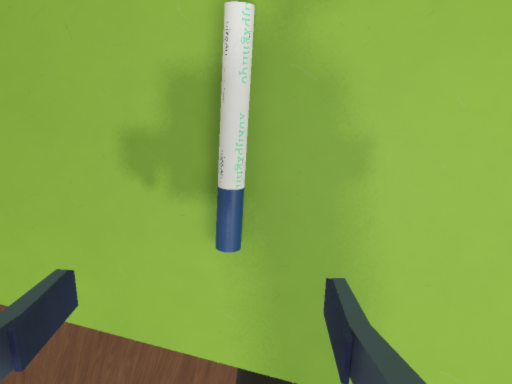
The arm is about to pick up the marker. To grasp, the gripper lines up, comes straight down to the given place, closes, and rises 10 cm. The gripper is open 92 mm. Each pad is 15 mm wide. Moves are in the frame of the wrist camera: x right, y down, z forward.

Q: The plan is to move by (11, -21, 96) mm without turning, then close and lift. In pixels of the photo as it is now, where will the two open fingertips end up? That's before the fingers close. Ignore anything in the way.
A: (166, 215) and (313, 219)

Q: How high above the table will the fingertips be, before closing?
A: 6 mm

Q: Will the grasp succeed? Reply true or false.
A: true
